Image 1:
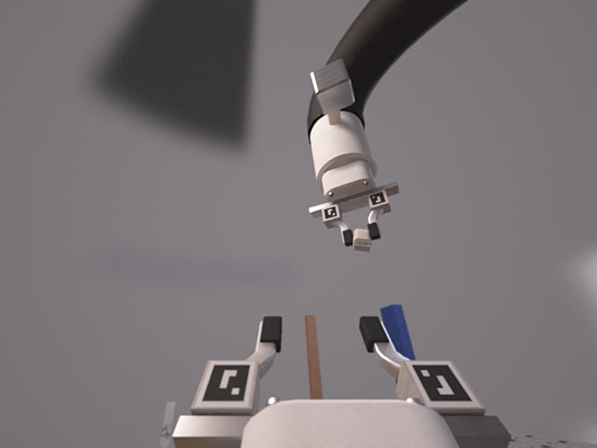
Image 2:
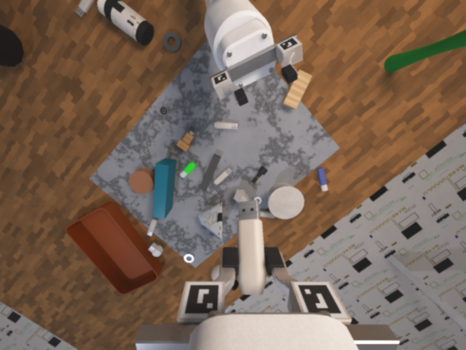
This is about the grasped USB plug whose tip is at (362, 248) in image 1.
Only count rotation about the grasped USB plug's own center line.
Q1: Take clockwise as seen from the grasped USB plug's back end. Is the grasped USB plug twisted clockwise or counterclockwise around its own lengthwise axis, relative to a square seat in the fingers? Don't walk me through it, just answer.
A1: counterclockwise
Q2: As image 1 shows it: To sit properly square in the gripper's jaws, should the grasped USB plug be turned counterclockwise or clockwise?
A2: counterclockwise
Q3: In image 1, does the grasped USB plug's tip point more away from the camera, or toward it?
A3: toward
